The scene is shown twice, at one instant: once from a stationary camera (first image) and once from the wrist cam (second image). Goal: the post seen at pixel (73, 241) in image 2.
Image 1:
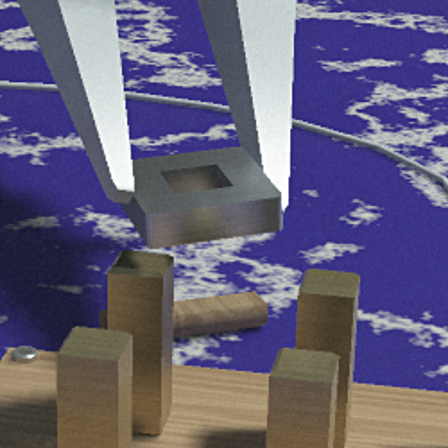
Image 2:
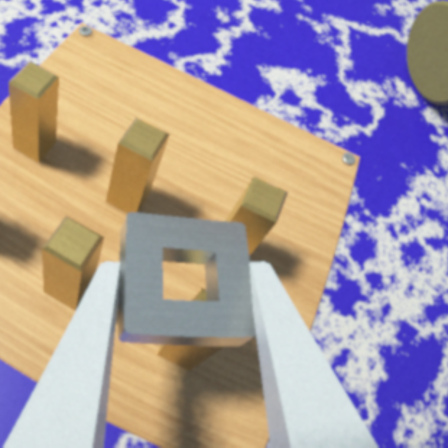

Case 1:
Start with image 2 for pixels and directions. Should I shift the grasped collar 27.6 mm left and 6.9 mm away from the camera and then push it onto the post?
Not yet. Tilt the grasped collar's upper end 3° left and 3° toward the camera, pivoting on its leading end. Turn it 27° clockwise, as seen from its upper end. Then make that move, and guide it straight on.
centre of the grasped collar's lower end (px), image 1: (197, 213)
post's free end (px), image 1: (329, 279)
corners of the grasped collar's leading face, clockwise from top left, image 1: (114, 196), (242, 178), (284, 231), (148, 250)
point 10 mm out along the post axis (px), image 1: (332, 234)
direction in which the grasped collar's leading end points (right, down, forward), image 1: [-0.02, 0.87, 0.49]
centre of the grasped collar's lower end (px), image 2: (180, 286)
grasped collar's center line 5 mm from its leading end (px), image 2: (187, 278)
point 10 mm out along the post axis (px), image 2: (75, 224)
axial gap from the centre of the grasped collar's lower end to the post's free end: 11.1 mm
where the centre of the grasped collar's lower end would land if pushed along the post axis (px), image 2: (170, 300)
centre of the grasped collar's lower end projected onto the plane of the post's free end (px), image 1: (196, 262)
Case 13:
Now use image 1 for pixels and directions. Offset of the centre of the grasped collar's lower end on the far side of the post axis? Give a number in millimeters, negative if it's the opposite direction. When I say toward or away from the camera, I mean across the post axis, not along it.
5.5
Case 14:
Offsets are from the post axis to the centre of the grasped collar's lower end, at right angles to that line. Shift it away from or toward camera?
Toward
